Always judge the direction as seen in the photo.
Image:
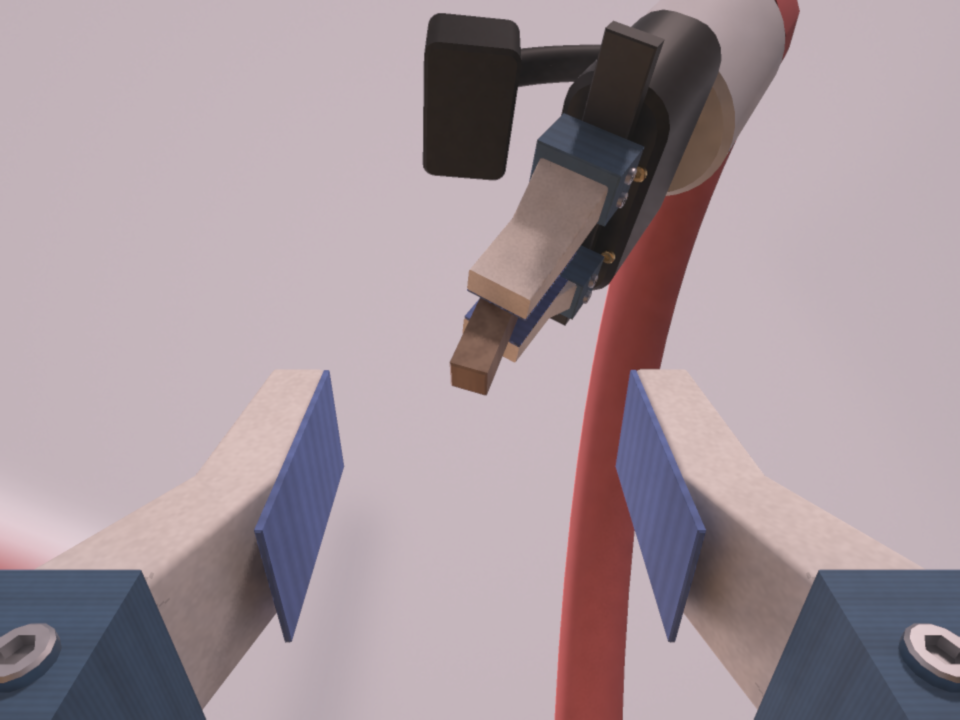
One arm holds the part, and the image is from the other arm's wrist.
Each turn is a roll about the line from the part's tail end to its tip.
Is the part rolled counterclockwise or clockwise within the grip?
Counterclockwise
